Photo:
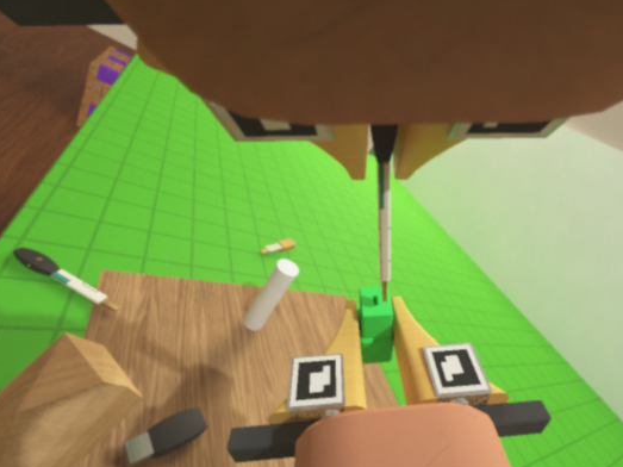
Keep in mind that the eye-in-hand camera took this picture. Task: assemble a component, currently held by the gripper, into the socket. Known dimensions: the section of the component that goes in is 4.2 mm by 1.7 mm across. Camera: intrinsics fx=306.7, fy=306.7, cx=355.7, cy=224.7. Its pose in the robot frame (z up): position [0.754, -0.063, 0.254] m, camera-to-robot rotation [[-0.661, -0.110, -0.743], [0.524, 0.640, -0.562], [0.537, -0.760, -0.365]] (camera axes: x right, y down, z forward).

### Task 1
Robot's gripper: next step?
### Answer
Swing the component's back end 3 degrees right, pivoting on its tip. Twist it 4 degrees counterclockwise, as seen from its back end. Move the component 3 mm left and 3 mm away from the camera. Then push it straight in.
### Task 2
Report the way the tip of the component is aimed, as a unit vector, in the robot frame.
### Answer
[-0.57, 0.21, -0.79]
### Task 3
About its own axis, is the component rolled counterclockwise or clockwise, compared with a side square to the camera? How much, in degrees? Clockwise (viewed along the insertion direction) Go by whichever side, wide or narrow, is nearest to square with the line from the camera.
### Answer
Hard to tell from this view: somewhere between 22 degrees clockwise and 11 degrees counterclockwise. A closer look or another angle would help.
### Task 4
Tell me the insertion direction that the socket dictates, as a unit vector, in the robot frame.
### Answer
[-0.55, 0.17, -0.82]
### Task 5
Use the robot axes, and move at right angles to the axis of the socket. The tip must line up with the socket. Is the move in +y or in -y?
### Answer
-y
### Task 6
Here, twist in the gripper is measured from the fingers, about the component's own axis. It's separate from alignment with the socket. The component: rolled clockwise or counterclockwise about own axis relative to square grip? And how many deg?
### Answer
Hard to tell from this view: somewhere between 10 degrees clockwise and 22 degrees counterclockwise. I'd look again from closer, or from another side.
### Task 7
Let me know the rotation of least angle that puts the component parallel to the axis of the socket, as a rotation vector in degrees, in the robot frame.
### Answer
[-2, -2, 1]
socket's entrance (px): (375, 300)
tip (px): (384, 297)
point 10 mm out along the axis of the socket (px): (376, 282)
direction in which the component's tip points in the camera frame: [0.06, 0.80, 0.60]
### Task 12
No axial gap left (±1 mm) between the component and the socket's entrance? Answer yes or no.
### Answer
no
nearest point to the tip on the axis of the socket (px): (375, 291)
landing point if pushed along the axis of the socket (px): (383, 306)
